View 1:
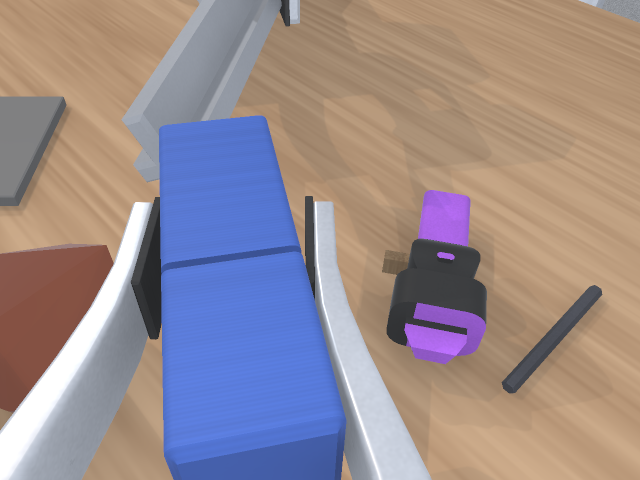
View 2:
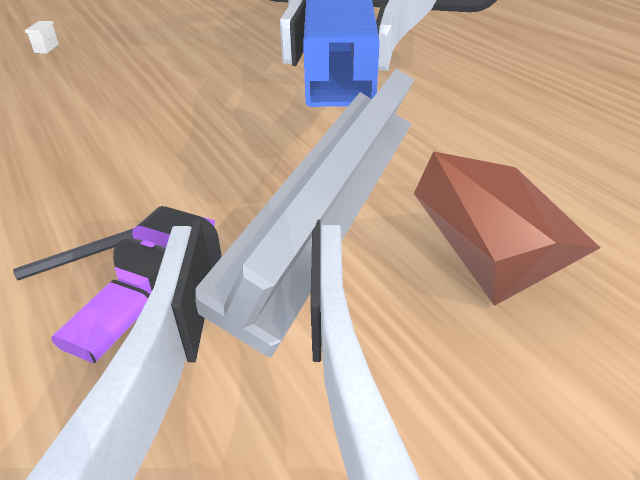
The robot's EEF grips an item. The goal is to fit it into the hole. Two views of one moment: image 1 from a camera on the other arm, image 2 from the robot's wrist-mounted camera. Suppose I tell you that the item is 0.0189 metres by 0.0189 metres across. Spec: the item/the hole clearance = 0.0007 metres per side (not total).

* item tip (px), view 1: (153, 150)
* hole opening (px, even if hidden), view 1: (218, 163)
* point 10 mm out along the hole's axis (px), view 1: (215, 139)
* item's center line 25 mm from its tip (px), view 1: (186, 93)
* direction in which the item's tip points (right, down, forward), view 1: [-0.17, 0.73, -0.66]
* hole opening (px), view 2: (341, 73)
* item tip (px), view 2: (391, 98)
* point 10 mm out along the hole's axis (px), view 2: (341, 88)
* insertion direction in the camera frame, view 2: [0.00, -0.67, 0.74]
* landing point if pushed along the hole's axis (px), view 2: (388, 80)
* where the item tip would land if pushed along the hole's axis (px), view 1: (153, 180)
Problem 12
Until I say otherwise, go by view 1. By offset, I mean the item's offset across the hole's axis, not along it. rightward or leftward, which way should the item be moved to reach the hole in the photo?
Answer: rightward
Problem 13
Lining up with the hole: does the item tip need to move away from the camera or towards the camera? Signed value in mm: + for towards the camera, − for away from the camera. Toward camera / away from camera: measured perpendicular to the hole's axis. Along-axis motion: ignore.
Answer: +4.0
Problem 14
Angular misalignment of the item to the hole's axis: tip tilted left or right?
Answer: left
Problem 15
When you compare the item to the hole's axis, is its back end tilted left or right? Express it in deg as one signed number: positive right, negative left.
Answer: +21
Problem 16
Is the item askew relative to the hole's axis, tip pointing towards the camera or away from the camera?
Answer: away
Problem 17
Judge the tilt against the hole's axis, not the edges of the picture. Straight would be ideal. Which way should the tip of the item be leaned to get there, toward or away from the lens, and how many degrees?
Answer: Toward the lens, 6°
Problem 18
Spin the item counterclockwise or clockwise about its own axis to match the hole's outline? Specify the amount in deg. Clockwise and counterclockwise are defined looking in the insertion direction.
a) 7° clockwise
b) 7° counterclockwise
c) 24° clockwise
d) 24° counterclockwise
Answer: d
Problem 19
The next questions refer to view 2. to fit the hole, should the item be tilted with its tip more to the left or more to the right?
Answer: left
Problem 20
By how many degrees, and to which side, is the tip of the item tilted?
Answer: 21° to the right
